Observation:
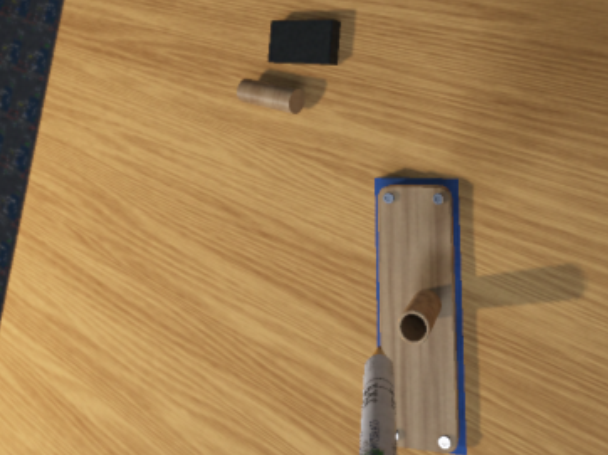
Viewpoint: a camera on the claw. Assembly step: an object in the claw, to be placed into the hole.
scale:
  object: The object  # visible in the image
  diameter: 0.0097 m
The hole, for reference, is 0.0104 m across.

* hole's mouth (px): (413, 327)
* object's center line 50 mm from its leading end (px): (378, 446)
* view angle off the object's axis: 28 deg
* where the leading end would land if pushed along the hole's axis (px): (393, 327)
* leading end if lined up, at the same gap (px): (401, 348)

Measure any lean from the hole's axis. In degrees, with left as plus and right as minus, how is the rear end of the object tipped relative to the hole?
-14°

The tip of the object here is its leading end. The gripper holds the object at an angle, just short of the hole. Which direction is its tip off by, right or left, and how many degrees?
Left, 14 degrees

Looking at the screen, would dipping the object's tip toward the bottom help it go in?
Yes

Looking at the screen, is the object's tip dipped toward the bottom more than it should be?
No
